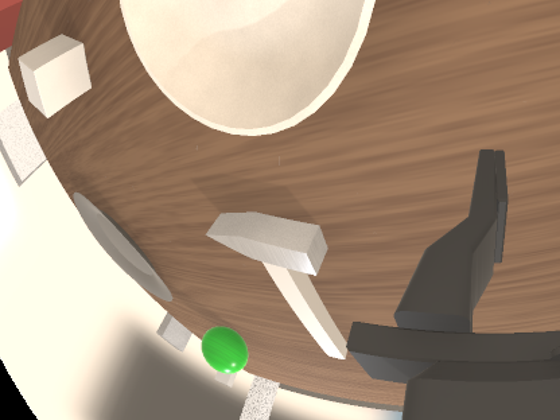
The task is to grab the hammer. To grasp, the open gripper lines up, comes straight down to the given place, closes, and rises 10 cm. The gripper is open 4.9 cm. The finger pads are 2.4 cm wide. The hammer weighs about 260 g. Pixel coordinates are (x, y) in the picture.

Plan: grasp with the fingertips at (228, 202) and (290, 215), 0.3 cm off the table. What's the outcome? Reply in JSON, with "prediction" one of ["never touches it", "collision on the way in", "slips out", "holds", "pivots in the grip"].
{"prediction": "collision on the way in"}
